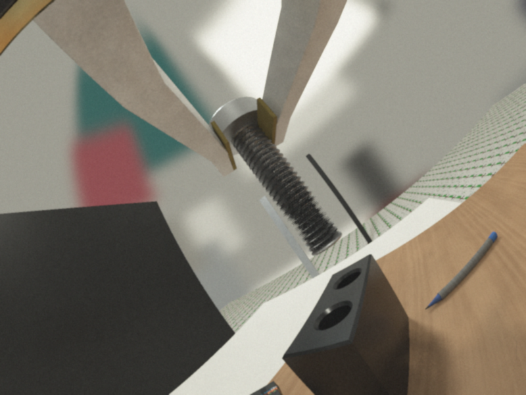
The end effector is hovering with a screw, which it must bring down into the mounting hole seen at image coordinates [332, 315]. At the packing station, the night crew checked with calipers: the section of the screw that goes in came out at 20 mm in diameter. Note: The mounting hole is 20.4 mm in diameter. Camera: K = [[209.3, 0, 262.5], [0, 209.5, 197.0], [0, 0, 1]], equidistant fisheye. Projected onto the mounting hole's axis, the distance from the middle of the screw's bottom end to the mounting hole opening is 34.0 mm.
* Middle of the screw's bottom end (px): (327, 245)
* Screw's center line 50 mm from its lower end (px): (272, 169)
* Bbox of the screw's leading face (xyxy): [313, 234, 342, 256]
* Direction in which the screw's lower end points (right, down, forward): [0.57, 0.80, -0.21]
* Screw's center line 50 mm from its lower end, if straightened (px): (273, 168)
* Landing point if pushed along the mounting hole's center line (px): (360, 295)
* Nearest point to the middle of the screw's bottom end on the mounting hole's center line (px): (298, 266)

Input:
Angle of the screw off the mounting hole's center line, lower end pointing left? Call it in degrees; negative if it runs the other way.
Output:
-1
